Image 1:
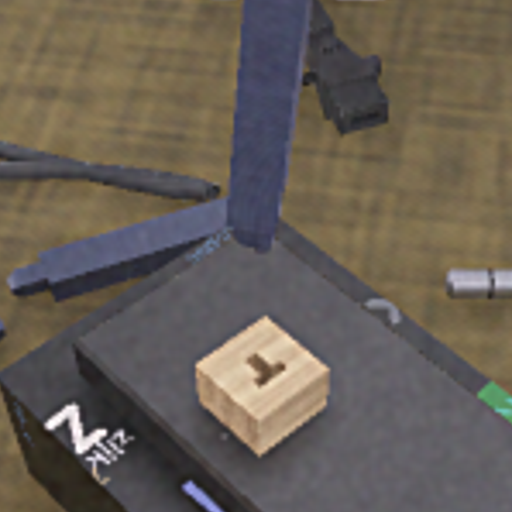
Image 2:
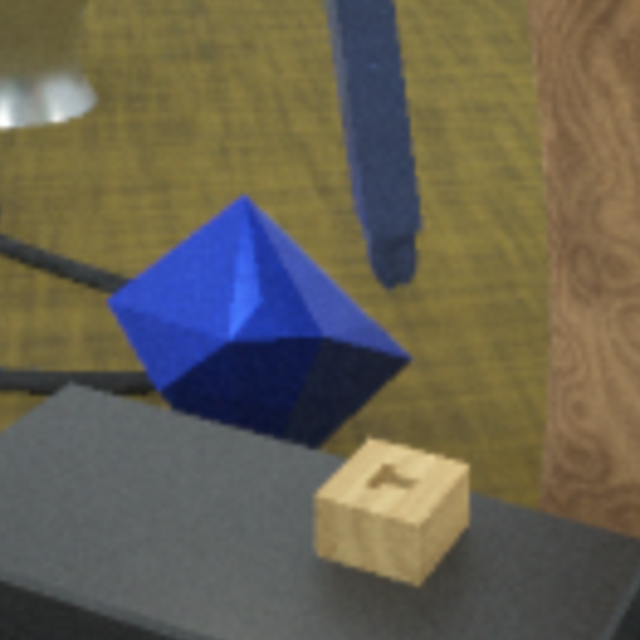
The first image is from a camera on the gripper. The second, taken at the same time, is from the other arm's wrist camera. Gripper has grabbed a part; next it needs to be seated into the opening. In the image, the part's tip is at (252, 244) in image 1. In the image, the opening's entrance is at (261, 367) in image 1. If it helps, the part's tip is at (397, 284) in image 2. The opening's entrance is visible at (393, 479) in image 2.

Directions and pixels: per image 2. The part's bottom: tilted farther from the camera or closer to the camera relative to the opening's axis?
closer
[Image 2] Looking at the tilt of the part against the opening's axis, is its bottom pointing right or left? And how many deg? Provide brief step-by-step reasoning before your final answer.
Bottom at (397, 284)
30 mm back along its center line: (364, 47)
If it were straight, that would be at (396, 49)
The difference has a component of 31.3 px left
At about 8.8 px/mm, that's 31.3 / 8.8 = 3.6 mm
Its tail end leans asin(3.6 / 30) = 7° that way, so its bottom points right
Answer: 7 degrees right
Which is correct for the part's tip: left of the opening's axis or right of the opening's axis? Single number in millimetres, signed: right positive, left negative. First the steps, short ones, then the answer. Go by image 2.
Bottom at (397, 284), opening at (393, 479)
Gap along the axis ≈ 28.1 mm
Pushed straight in, it lands at (397, 475)
Its miss has a component of 4.1 px right
Scale that way ≈ 7.63 px/mm
Offset = 4.1 / 7.63 = 0.5 mm
Answer: +0.5
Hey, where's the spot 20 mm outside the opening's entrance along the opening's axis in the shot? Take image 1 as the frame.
(259, 280)
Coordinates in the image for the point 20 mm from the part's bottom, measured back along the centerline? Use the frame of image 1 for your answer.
(264, 137)
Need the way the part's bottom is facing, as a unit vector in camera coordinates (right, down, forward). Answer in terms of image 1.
[-0.09, 0.48, 0.87]
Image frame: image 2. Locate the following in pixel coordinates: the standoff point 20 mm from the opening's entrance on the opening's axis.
(393, 346)
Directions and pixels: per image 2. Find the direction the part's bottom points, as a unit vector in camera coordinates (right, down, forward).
[0.08, 0.90, 0.42]
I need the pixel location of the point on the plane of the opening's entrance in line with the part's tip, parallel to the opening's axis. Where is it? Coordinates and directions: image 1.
(256, 371)
